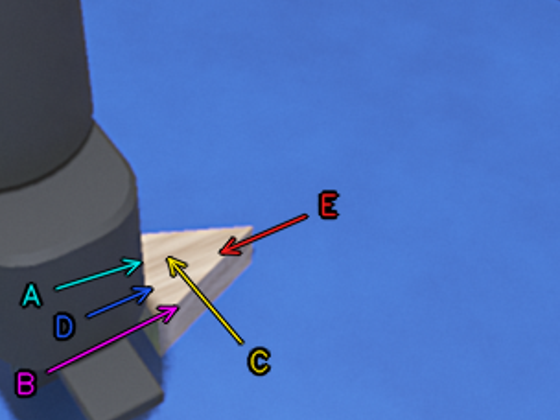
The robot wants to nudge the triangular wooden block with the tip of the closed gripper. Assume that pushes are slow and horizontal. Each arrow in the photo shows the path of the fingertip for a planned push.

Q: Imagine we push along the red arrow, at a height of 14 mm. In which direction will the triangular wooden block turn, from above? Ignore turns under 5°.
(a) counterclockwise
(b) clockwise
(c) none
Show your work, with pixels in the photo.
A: The push goes from [305, 216] to [222, 251].
In the photo, it goes mostly left.
The center of mass is at [173, 279]. Projected to the push's height, it's at [172, 272].
The push's line passes through the center of mass.
Pushing left, through the center of mass, slides it with almost no turn.
Answer: c
